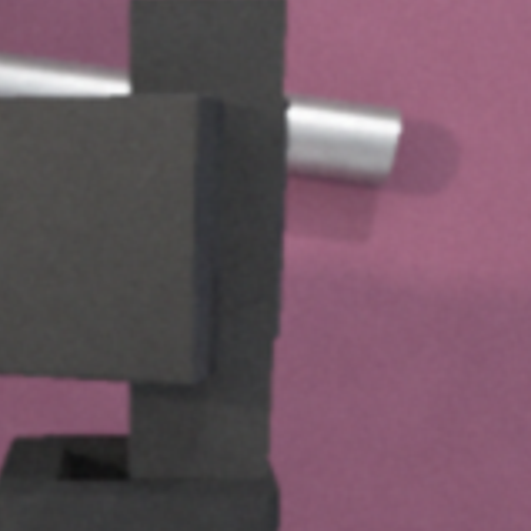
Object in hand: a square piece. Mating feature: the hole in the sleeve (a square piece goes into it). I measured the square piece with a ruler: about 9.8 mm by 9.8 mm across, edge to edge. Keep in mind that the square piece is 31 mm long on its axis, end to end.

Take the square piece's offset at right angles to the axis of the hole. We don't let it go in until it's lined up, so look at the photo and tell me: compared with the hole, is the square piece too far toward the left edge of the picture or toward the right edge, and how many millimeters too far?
Toward the right edge, 4 mm
